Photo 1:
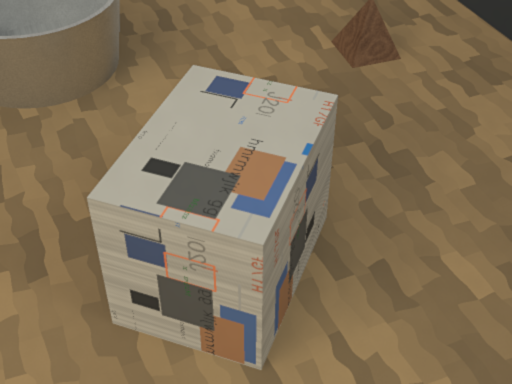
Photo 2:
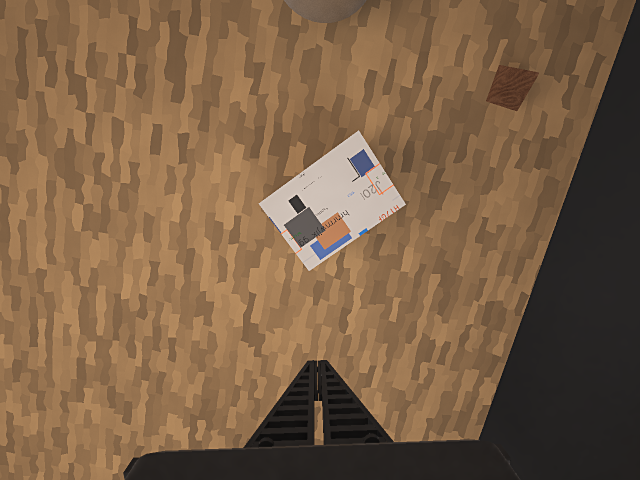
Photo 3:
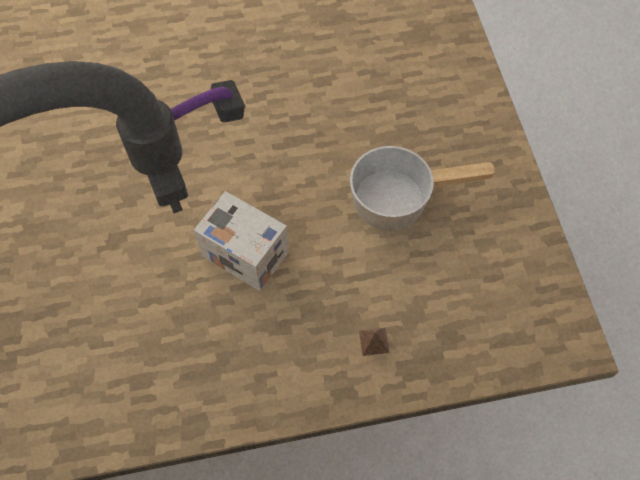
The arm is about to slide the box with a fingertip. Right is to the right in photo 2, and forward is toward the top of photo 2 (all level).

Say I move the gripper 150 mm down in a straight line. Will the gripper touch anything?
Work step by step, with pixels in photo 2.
Path of the gripper's tip: (317, 363) to (315, 275)
Height above the table: 206 mm to 56 mm
Nothing is in the way.
Answer: No
